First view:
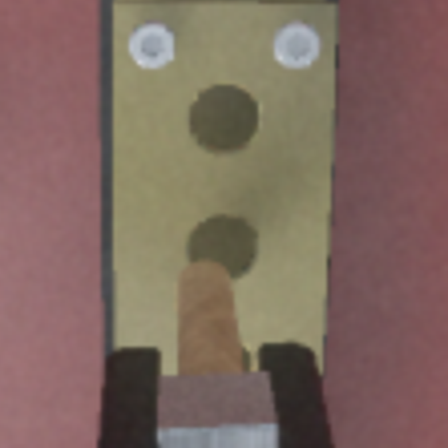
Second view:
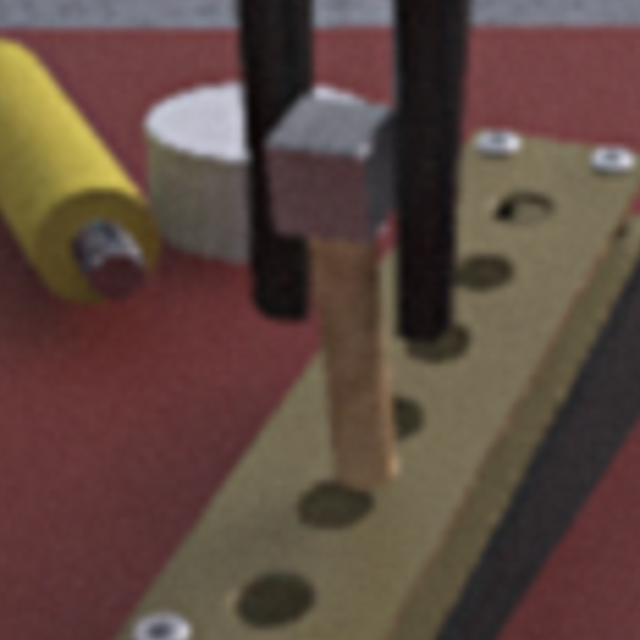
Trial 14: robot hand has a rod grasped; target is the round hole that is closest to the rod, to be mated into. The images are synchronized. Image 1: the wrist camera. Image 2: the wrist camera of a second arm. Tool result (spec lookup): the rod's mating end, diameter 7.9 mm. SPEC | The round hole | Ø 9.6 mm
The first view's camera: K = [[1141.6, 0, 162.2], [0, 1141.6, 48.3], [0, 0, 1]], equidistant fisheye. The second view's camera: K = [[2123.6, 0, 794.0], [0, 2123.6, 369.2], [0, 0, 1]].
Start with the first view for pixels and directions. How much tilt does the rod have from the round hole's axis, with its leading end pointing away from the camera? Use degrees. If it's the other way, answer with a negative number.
0.0
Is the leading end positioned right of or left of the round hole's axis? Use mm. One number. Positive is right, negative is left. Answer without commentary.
-3.2
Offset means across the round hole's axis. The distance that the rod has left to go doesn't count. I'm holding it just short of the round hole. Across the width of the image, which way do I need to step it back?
To the right.
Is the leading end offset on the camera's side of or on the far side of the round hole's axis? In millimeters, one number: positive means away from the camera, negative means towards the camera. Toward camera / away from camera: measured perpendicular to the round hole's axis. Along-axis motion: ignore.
+4.6
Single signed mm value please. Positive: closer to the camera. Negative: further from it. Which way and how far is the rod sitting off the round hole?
-4.6
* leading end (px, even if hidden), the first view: (204, 285)
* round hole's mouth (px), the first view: (222, 247)
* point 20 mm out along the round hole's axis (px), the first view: (230, 302)
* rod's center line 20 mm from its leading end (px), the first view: (208, 344)
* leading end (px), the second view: (366, 473)
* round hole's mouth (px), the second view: (333, 504)
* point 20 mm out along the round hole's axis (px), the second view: (318, 379)
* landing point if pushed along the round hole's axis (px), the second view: (367, 483)
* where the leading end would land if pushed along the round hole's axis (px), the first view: (203, 280)
